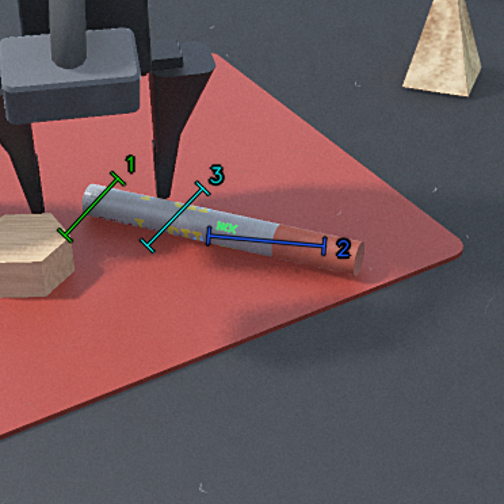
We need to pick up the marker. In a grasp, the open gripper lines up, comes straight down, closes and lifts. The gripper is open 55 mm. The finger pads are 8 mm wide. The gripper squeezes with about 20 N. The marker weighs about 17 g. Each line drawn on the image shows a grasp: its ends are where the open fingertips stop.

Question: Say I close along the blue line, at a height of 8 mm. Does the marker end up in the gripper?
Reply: No.
